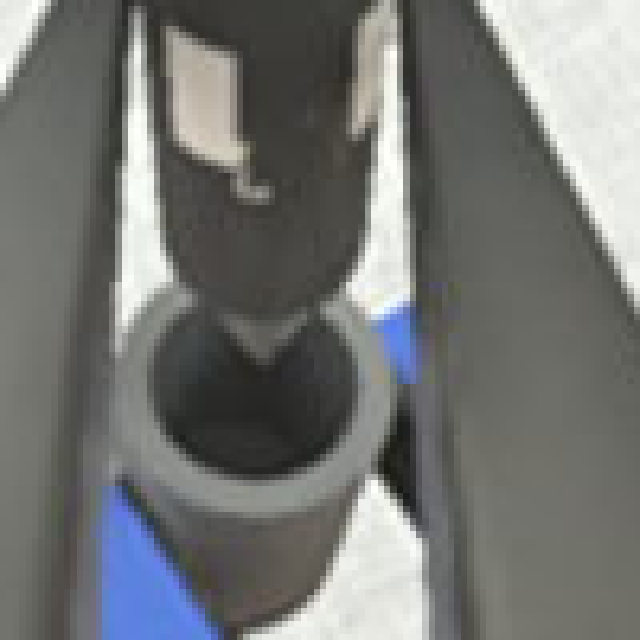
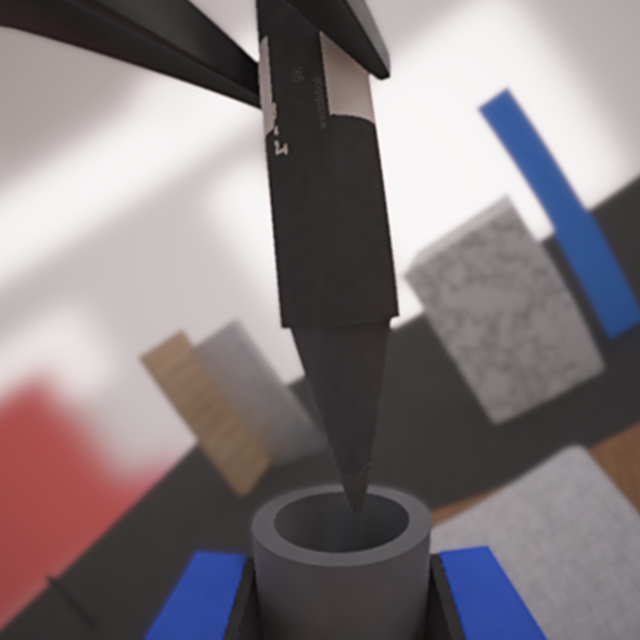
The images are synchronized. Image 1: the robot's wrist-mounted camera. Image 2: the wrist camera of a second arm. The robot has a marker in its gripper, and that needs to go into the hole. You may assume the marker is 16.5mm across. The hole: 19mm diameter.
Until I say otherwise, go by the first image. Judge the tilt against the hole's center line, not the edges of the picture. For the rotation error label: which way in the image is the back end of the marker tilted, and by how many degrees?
Left, 4°
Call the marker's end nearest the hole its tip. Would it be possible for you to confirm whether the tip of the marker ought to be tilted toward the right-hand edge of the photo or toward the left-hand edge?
It ought to be tilted toward the left-hand edge.
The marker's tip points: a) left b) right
b
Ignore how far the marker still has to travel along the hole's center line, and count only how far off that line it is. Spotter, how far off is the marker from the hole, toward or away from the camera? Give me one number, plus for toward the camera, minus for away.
-2.9 mm
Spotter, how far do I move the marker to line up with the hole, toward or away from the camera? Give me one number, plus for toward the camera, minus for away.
+2.9 mm
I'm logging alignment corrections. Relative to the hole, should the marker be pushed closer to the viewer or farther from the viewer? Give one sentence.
It should be pushed closer to the viewer.
